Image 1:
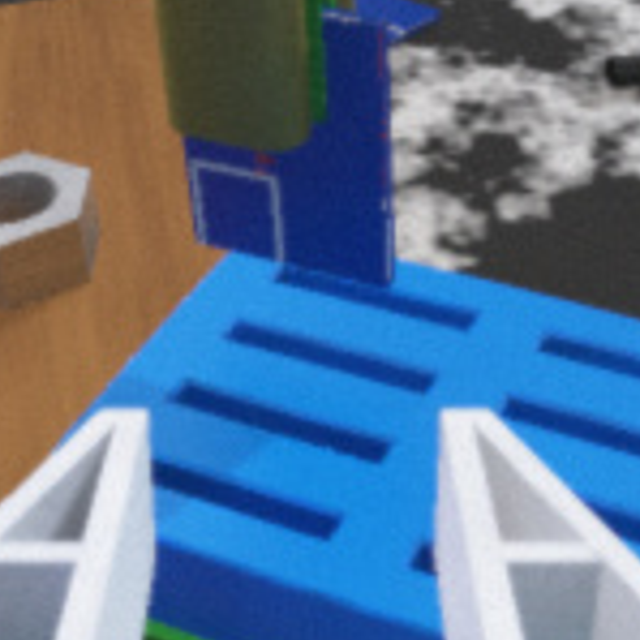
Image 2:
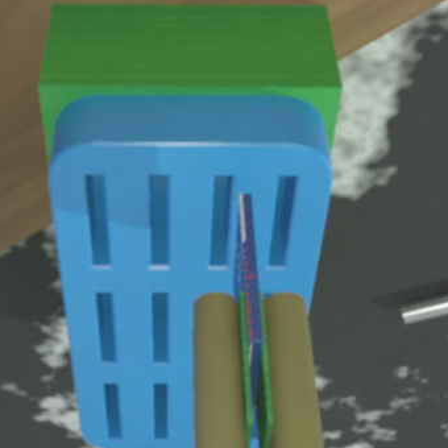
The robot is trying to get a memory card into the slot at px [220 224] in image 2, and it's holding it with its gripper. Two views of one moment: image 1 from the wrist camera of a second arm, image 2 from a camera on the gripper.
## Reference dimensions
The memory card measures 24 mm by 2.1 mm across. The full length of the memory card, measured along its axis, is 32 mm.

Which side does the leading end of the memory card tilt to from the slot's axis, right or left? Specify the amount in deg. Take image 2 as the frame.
0.0°

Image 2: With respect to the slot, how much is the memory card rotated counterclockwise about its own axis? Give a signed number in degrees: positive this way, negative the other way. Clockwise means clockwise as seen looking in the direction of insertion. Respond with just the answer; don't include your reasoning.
0.5

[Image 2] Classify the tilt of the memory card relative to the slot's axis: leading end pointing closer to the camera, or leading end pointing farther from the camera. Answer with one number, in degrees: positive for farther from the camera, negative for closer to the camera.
0.0

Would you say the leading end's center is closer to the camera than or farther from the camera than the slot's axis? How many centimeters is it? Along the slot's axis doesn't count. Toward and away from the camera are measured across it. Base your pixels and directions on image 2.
0.5 cm closer

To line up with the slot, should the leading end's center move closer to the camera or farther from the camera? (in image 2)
farther

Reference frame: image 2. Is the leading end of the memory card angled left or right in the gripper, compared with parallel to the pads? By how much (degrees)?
0.0°

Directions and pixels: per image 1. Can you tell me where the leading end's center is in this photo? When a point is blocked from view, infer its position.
[293, 261]

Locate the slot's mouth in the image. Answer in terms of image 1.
[327, 353]

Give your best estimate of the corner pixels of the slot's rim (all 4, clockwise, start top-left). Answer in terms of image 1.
[237, 318], [437, 373], [425, 392], [222, 335]

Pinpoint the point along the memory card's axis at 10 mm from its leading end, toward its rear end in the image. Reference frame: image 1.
[287, 186]

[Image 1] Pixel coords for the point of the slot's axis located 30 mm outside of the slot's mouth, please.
[313, 123]

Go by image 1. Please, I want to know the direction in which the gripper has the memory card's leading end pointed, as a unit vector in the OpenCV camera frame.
[0.06, 0.72, 0.70]

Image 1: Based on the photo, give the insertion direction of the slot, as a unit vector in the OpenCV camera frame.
[0.06, 0.72, 0.70]

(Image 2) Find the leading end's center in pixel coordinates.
[241, 240]

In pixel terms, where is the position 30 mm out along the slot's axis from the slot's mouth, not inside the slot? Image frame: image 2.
[226, 350]

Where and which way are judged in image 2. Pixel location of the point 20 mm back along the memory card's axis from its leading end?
[247, 326]

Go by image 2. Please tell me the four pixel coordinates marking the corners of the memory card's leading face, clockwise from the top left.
[239, 192], [251, 192], [243, 282], [233, 282]

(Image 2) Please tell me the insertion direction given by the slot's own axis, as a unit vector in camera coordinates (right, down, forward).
[0.00, -0.74, 0.68]

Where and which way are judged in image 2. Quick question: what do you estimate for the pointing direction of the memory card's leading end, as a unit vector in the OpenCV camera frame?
[0.00, -0.74, 0.68]

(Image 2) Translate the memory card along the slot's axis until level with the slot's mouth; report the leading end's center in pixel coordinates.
[239, 205]

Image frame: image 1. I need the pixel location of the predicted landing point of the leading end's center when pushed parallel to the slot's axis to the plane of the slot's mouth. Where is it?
[298, 325]

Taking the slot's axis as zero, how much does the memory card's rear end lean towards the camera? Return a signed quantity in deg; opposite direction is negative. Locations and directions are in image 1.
0.0
